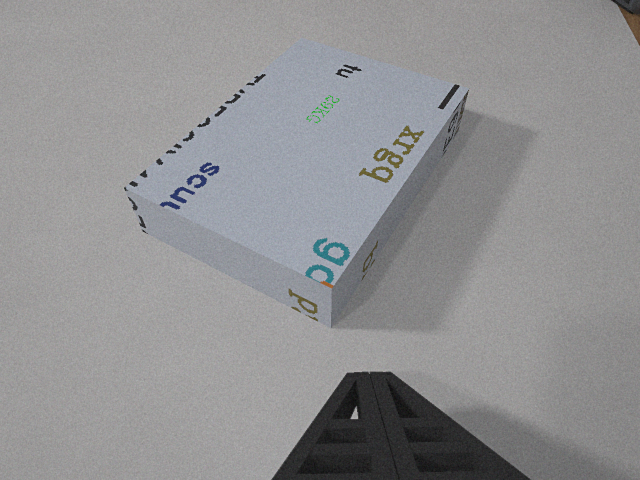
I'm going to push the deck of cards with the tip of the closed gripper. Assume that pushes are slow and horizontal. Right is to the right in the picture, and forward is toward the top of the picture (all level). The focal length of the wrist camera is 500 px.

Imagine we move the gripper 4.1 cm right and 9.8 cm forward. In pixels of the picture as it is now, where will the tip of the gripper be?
[474, 98]

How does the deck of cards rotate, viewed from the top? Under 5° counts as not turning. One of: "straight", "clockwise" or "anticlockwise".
straight

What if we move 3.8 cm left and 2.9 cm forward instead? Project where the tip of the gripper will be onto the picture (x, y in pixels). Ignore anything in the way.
[201, 269]

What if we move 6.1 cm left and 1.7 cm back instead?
[38, 474]
